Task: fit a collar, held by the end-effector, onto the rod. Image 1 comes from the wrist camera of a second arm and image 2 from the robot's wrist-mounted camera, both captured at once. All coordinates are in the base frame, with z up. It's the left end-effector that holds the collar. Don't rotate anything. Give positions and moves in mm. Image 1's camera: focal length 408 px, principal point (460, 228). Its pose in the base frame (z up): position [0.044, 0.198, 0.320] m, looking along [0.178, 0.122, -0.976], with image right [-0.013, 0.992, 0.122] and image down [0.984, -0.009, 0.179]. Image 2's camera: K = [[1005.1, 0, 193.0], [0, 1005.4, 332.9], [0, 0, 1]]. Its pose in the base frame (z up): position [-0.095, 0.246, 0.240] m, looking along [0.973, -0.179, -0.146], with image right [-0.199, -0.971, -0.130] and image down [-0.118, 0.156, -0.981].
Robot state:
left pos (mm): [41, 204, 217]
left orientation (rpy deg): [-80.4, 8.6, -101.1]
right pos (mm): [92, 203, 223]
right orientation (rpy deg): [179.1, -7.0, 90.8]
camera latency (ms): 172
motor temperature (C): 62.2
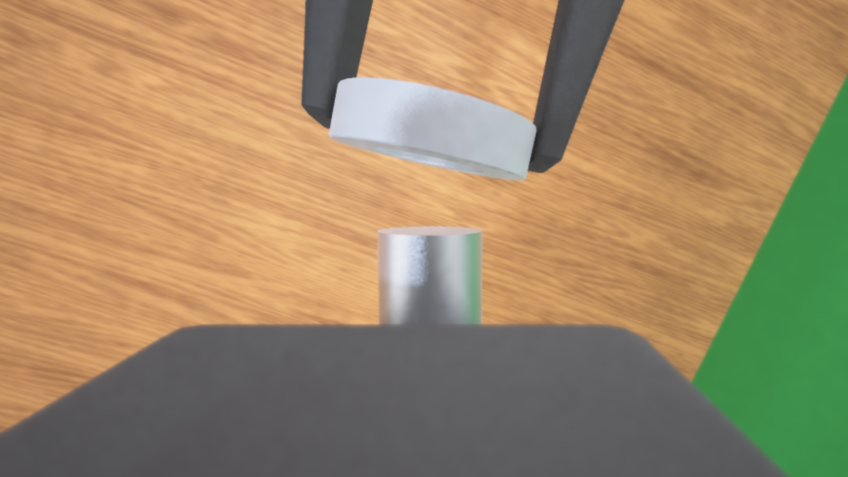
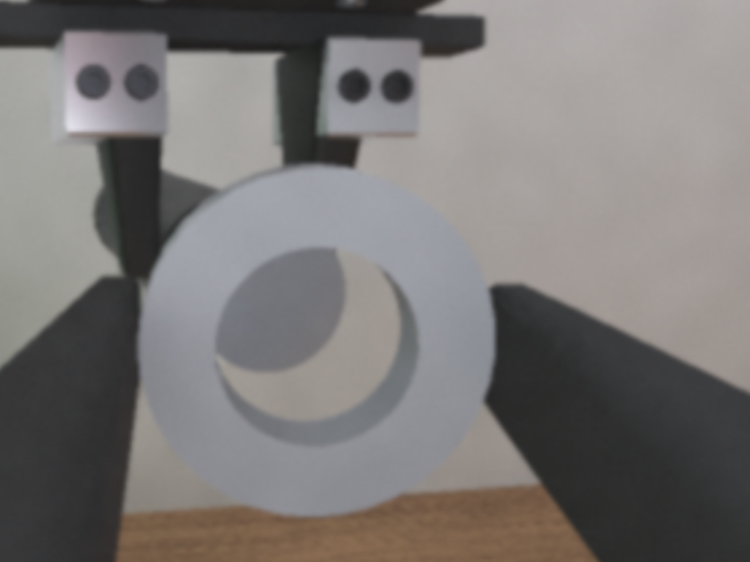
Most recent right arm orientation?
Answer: [179.1, -7.0, 90.8]
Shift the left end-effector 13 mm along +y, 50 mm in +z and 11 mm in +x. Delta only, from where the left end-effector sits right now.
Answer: [11, 13, 50]
